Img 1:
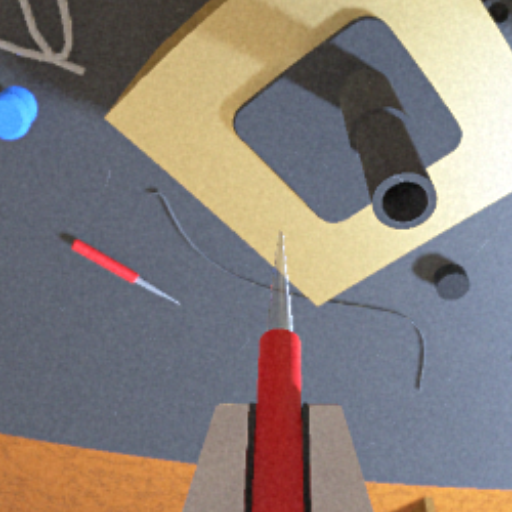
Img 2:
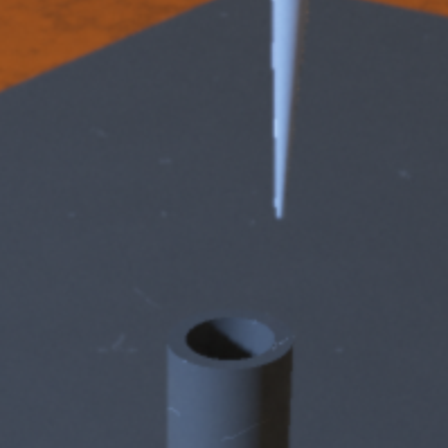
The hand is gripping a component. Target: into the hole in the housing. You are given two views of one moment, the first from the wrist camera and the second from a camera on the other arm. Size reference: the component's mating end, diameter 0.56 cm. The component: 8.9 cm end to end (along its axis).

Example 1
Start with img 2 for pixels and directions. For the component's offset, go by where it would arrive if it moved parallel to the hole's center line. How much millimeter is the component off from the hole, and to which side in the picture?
7 mm to the right
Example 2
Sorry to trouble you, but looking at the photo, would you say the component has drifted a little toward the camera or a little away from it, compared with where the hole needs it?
away
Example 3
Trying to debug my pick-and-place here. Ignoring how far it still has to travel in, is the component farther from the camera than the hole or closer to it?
Farther
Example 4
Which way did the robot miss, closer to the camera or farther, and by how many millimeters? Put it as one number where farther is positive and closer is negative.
+31 mm
